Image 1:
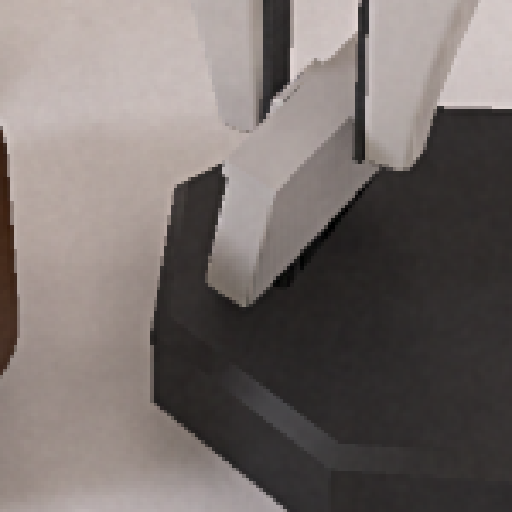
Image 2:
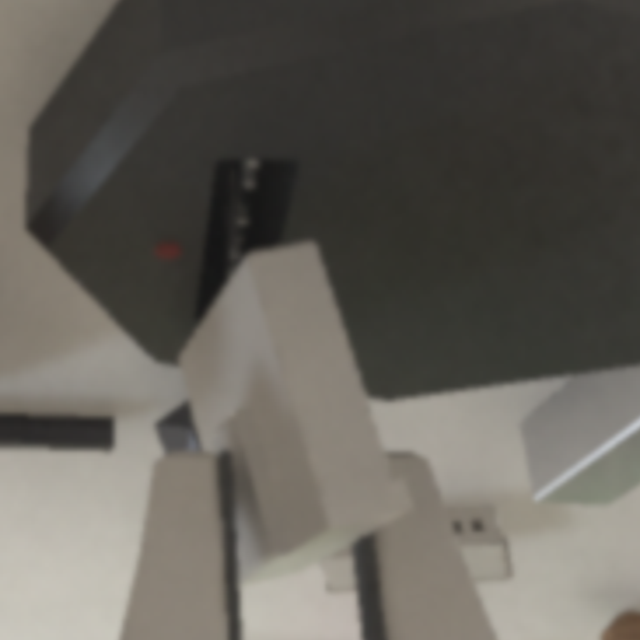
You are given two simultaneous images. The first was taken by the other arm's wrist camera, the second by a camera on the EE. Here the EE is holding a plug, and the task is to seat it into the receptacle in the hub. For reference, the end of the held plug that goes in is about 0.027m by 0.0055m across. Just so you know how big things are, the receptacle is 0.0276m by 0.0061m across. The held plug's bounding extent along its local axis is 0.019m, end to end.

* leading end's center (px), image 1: (295, 223)
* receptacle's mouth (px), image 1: (314, 214)
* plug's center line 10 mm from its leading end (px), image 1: (312, 160)
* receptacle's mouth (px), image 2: (241, 248)
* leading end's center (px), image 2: (239, 303)
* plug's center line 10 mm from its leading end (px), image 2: (275, 426)
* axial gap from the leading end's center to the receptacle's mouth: 2.3 mm
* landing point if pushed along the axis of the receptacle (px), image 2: (237, 278)
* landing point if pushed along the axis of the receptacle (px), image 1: (294, 240)
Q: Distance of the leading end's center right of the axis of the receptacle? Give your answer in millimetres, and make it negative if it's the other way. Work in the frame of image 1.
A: -2.0
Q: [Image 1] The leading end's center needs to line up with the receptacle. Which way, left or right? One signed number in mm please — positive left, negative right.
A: -2.0
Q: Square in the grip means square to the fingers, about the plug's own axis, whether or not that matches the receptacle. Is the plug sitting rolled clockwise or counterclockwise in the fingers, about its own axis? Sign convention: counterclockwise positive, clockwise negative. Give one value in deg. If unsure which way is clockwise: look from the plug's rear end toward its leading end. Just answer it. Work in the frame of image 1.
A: -9.1
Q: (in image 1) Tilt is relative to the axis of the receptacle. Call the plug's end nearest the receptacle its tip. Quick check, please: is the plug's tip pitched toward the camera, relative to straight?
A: No
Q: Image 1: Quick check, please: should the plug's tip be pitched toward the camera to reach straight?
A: Yes
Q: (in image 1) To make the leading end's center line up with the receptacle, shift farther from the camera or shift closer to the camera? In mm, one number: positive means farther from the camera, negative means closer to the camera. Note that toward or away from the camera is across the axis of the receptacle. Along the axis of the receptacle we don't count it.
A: 5.0
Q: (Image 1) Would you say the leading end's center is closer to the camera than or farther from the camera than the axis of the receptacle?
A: closer
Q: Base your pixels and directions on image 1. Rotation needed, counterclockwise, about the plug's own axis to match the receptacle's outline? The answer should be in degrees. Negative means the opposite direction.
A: 7.1
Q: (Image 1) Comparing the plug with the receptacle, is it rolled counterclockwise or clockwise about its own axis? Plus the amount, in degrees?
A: 7.1° clockwise
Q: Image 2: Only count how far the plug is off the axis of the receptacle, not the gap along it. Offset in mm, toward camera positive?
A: -5.4 mm
